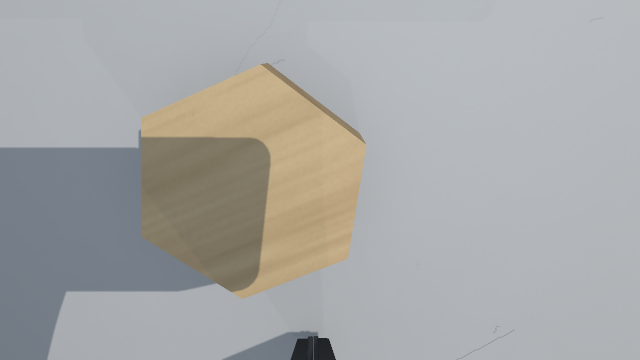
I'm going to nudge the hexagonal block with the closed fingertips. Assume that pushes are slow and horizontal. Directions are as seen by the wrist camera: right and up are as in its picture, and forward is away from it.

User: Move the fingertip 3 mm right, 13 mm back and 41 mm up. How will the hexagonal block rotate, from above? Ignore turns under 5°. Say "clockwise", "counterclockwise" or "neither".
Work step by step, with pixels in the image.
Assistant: The push goes from (313, 348) to (324, 190).
In the image, it goes mostly up.
The center of mass is at (254, 183).
The push's line passes right of the center of mass.
Pushing up, right of the center of mass, turns it counterclockwise.
Answer: counterclockwise
